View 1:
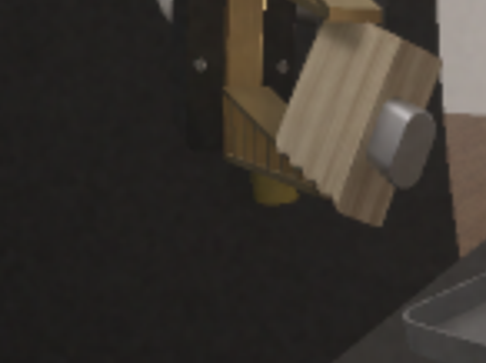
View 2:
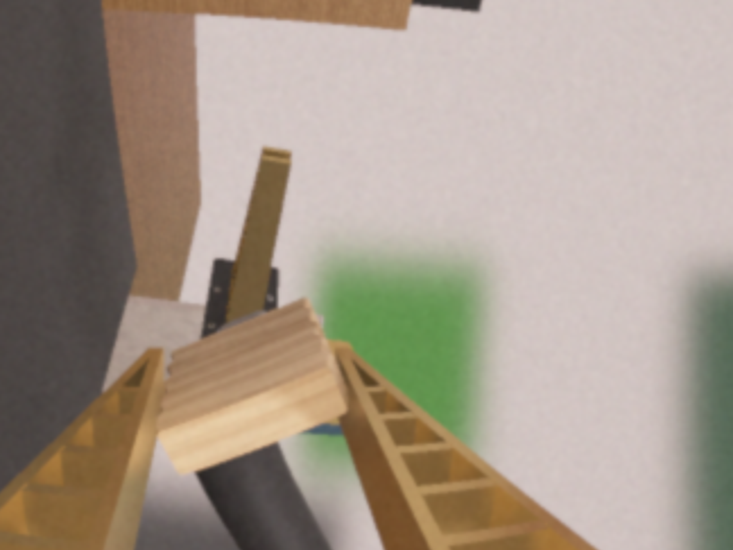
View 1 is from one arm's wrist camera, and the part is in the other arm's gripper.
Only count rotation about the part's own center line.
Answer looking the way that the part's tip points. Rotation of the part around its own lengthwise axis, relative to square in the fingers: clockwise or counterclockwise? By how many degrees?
Counterclockwise, 24°

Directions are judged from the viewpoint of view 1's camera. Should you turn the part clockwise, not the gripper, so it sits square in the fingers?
No
